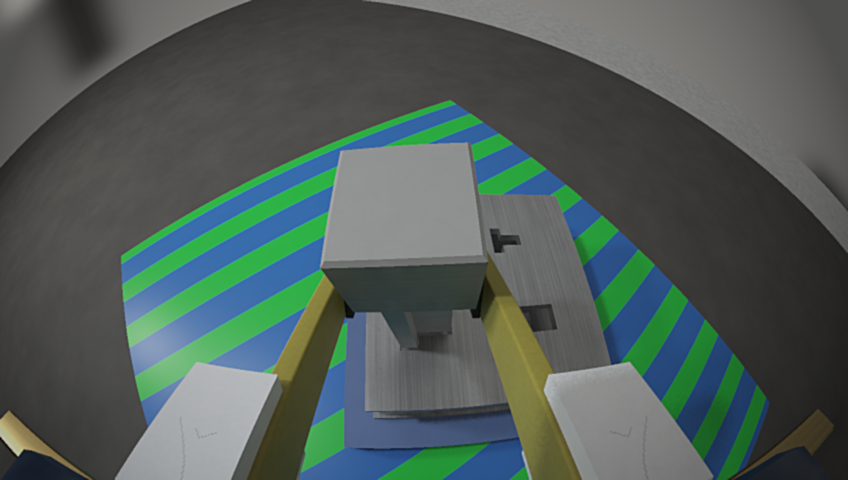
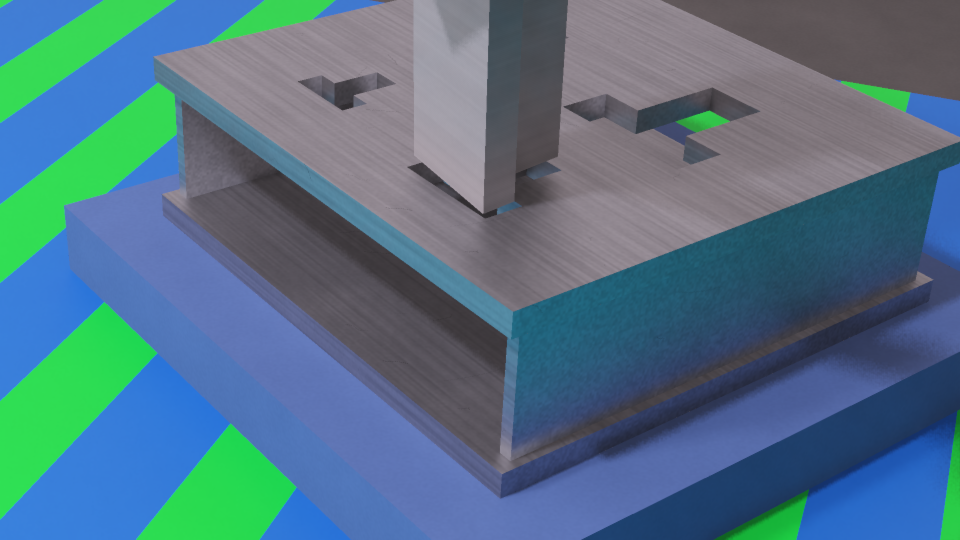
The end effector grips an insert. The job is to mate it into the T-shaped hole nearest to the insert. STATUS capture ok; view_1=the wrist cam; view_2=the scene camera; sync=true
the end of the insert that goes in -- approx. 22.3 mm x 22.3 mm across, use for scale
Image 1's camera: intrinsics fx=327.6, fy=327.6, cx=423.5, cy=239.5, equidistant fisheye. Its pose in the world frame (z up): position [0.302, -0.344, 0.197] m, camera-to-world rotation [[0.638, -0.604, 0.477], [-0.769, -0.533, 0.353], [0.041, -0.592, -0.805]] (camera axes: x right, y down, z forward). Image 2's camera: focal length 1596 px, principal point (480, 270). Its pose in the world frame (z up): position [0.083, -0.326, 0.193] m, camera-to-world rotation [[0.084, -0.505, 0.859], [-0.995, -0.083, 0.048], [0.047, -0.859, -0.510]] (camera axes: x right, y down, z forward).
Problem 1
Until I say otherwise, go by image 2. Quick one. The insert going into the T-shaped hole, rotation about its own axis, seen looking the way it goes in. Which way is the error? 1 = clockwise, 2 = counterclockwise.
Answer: 1

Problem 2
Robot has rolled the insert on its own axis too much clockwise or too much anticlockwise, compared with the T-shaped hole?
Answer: clockwise

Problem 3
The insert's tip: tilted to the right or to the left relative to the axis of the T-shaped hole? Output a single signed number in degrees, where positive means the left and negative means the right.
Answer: -1

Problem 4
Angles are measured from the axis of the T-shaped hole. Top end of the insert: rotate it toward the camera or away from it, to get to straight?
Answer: Away

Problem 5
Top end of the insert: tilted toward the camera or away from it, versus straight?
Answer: Toward

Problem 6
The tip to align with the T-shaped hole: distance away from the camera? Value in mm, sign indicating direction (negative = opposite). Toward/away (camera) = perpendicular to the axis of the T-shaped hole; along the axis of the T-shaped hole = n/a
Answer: 0.0
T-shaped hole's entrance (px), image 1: (425, 325)
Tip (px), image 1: (426, 323)
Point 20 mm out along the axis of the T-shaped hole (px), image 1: (427, 307)
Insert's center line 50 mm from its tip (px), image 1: (417, 279)
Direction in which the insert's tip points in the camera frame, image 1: [0.06, 0.51, 0.86]
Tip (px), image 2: (496, 164)
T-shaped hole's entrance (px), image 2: (495, 175)
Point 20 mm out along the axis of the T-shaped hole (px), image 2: (501, 77)
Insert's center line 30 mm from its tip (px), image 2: (501, 23)
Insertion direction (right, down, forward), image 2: [-0.05, 0.86, 0.51]
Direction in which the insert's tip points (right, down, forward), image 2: [-0.02, 0.78, 0.62]
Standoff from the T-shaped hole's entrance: 2.3 mm
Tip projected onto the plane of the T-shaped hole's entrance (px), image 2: (496, 175)
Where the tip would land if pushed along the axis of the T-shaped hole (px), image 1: (425, 325)

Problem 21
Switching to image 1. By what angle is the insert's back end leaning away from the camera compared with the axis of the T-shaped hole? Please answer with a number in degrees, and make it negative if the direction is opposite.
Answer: -6

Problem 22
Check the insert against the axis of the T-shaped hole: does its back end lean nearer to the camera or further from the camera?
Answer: Nearer
